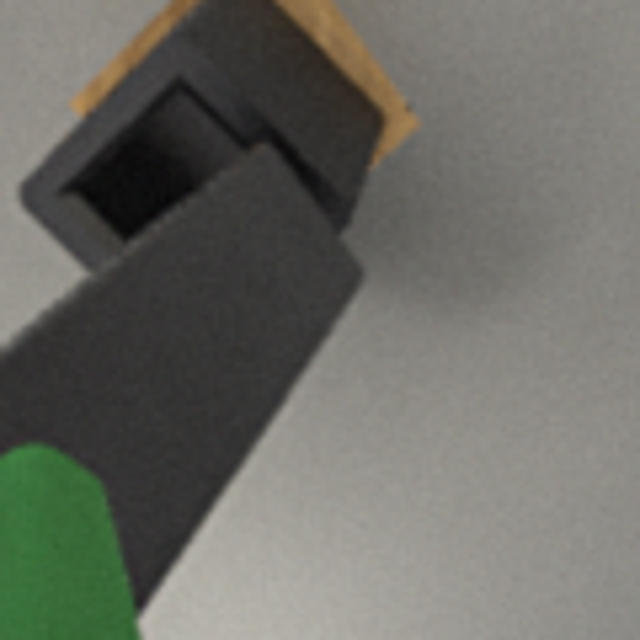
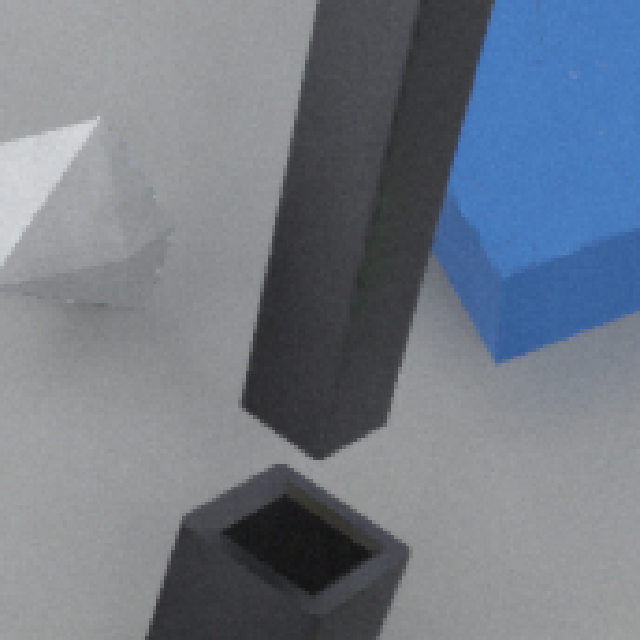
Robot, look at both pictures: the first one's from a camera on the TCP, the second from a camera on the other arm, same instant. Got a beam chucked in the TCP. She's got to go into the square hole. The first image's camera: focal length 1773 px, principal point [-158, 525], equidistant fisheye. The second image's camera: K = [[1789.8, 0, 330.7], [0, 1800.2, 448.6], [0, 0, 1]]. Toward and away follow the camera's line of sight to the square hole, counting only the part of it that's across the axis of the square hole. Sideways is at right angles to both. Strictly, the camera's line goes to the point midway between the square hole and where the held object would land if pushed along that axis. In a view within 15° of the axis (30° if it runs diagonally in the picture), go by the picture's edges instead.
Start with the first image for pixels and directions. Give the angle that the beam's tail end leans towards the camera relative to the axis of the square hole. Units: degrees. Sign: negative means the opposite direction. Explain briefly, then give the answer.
If it were straight, the beam would be seen about 23° from end-on
It's seen about 19° from end-on
Its tail end leans 23 - 19 = 4° nearer to the camera, so its tip points further from the camera
So: 4
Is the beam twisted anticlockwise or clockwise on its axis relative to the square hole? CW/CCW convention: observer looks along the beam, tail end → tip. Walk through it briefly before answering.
Across its tip, its midline runs from [199, 187] to [303, 326]
Matched to the square hole, that would run from [194, 192] to [309, 321]
So it's rolled about 5° clockwise
So: Clockwise
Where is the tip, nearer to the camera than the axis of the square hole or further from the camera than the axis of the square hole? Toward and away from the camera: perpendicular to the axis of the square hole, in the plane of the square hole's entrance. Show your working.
The first image: tip at [252, 256], square hole at [181, 204]
The second image: tip at [313, 413], square hole at [298, 535]
Let g be the gap along the axis, d the offset away from the first image's camera, and s the offset to the right in the first image
s ≈ 7.9 mm
In the first image it looks 0.4 mm out along the axis: 0.38 g + 0.92 d - 0.06 s = 0.4
In the second image it looks 16.1 mm out along the axis: 0.82 g - 0.08 d + 0.57 s = 16.1
Solving: g = 13.7 mm, d = -4.7 mm
So: Nearer
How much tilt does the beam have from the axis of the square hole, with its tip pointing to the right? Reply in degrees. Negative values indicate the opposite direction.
6
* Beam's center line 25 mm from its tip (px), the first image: [177, 336]
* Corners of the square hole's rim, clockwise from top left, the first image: [70, 197], [179, 92], [296, 212], [183, 311]
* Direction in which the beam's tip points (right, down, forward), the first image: [0.43, -0.37, 0.82]
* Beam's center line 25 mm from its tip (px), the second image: [348, 257]
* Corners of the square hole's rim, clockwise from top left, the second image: [220, 525], [287, 486], [375, 545], [311, 588]
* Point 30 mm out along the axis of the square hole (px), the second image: [363, 351]
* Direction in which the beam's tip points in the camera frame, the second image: [-0.18, 0.78, 0.60]
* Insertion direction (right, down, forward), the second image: [-0.28, 0.80, 0.53]
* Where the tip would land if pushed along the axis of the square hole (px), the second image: [286, 493]
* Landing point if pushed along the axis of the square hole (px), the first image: [277, 206]
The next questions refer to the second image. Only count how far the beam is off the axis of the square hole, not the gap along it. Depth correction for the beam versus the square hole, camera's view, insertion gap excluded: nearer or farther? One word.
nearer
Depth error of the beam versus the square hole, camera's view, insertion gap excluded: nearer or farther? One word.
farther
